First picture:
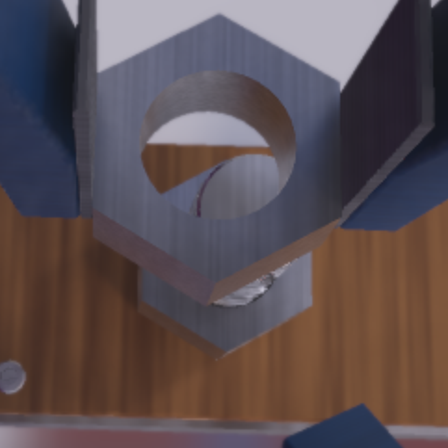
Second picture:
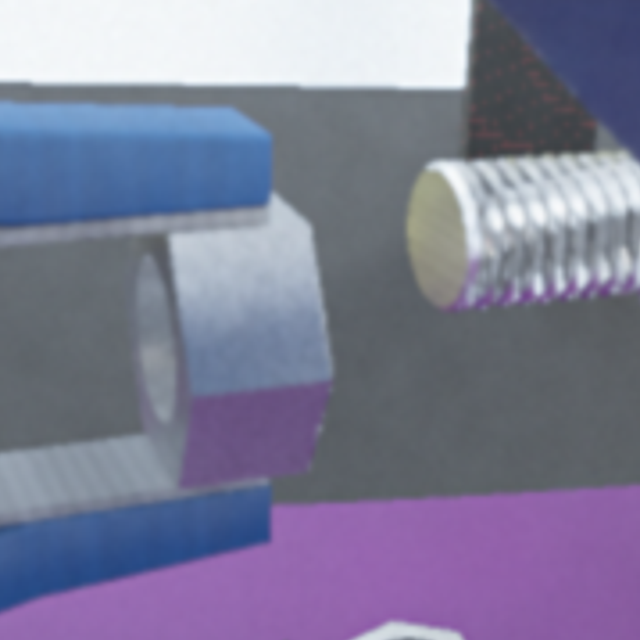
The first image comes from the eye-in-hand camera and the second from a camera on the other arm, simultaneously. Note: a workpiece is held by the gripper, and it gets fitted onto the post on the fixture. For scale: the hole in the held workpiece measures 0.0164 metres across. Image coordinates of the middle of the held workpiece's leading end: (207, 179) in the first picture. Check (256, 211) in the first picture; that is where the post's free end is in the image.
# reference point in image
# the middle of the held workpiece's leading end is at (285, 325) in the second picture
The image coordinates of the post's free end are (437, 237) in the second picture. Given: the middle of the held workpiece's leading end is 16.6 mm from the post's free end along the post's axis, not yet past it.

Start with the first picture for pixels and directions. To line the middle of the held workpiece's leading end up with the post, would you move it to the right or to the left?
Right

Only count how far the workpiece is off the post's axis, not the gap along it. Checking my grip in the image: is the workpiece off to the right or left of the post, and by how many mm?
Left, 8.0 mm

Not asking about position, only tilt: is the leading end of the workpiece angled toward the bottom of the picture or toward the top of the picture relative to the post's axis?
Down

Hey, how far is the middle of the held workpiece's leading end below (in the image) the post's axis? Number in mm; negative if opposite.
-0.3

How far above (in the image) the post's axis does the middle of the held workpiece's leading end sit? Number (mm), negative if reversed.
+0.3

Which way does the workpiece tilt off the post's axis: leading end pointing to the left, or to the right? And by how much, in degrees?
Right, 1.6°
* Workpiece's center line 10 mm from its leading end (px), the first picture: (214, 153)
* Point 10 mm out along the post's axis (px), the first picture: (268, 194)
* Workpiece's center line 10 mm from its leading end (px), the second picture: (190, 335)
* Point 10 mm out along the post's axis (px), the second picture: (348, 244)
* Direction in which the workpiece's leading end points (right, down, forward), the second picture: [0.86, -0.07, 0.50]
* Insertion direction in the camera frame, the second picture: [0.84, -0.05, 0.55]
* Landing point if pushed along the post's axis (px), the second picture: (433, 311)
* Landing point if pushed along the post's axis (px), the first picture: (193, 209)

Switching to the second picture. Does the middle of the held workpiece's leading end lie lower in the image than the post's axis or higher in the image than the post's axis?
Lower
